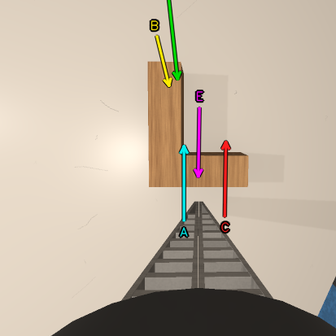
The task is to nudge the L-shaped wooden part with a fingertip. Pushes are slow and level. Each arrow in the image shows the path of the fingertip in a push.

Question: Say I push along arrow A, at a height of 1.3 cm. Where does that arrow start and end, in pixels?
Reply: From [183, 220] to [184, 146]

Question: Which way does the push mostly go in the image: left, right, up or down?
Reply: up

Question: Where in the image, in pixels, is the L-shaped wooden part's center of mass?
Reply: [184, 141]

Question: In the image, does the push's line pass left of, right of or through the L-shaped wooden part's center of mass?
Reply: Through it

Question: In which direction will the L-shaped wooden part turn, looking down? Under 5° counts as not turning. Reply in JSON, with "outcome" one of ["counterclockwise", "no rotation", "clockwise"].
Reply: {"outcome": "no rotation"}
